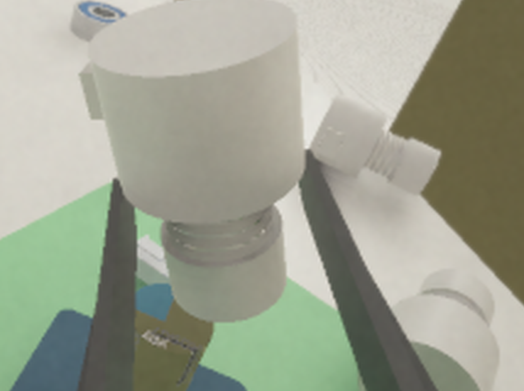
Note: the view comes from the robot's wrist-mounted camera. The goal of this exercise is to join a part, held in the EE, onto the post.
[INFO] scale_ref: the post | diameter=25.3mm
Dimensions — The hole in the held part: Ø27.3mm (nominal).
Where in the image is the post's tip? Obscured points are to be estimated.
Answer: (172, 316)
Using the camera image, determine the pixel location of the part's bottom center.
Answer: (228, 279)
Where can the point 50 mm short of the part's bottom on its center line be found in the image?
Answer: (205, 125)
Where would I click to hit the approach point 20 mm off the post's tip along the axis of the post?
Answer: (193, 265)
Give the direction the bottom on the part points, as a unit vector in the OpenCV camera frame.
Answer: [0.16, 0.84, 0.51]
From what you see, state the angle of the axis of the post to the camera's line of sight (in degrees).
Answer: 45°
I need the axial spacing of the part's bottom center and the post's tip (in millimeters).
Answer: 14.6 mm
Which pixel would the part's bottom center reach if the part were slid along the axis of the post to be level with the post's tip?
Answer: (211, 314)
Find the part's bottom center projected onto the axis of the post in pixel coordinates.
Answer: (187, 280)
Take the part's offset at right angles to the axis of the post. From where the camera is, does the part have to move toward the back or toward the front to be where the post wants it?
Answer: front
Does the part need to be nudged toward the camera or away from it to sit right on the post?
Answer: Toward it
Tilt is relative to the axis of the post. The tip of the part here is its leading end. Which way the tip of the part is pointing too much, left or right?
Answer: It points too much to the right.
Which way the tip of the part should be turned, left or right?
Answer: It should be turned to the left.
